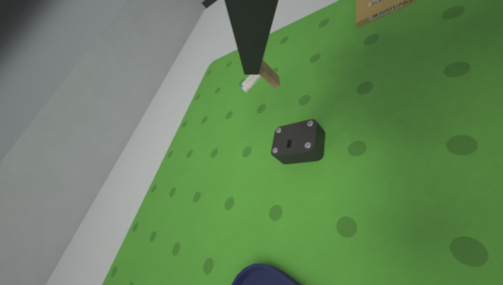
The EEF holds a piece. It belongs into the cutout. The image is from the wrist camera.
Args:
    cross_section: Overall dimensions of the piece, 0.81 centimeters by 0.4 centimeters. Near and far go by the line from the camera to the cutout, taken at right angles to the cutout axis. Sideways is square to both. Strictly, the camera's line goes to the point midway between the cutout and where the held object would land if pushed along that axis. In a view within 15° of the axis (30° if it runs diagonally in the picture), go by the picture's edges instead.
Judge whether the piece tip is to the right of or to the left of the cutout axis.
right
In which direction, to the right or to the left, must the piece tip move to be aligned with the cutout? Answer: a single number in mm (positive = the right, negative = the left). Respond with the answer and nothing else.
-24.0
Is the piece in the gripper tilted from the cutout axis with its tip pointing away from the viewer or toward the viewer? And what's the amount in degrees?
away, 5.2°
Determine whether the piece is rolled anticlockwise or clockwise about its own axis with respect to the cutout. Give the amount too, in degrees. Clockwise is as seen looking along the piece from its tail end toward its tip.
Hard to tell from this view: somewhere between 19.0° clockwise and 16.0° anticlockwise. I'd look again from closer, or from another side.
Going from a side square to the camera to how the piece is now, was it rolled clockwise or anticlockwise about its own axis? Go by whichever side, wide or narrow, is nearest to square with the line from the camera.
clockwise
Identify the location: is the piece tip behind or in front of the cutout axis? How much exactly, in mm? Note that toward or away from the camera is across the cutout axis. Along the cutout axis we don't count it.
in front, 19.4 mm
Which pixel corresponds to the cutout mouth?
(289, 143)
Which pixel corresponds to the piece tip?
(277, 82)
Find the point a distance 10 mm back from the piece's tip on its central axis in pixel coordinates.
(267, 73)
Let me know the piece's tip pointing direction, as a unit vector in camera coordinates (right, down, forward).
[0.64, 0.37, 0.67]
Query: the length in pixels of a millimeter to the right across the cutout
1.1
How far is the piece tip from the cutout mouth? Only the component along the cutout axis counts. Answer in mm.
66.3 mm
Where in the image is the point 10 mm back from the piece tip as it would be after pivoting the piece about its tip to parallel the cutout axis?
(267, 71)
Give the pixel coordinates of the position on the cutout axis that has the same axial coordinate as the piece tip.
(240, 98)
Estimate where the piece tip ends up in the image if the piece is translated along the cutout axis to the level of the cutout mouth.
(323, 136)
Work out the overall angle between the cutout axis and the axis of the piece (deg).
7.1°
